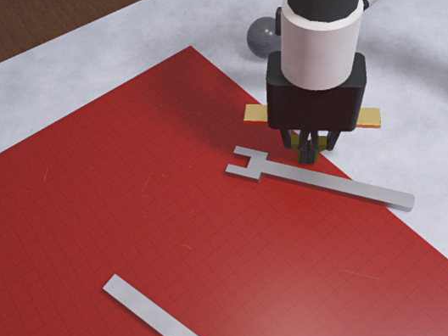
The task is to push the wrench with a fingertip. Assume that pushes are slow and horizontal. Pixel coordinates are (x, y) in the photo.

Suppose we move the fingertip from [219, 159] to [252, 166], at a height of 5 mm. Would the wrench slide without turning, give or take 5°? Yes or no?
Yes
